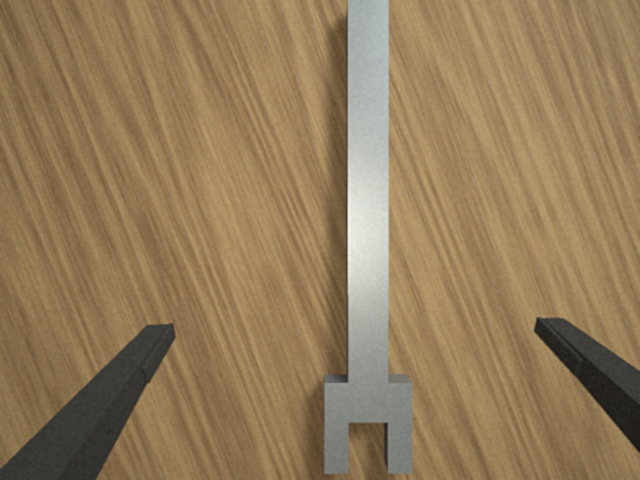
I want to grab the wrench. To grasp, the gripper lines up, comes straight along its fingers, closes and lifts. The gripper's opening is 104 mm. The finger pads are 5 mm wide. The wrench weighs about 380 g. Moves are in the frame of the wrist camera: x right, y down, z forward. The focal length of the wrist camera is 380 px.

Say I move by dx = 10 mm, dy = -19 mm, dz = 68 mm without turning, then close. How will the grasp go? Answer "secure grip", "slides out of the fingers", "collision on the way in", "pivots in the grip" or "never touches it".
secure grip

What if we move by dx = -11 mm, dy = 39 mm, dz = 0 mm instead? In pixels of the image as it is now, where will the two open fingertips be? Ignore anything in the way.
(137, 463) and (497, 456)

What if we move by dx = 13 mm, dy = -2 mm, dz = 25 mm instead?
(238, 306) and (531, 301)

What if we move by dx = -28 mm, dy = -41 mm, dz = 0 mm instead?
(77, 186) and (437, 181)
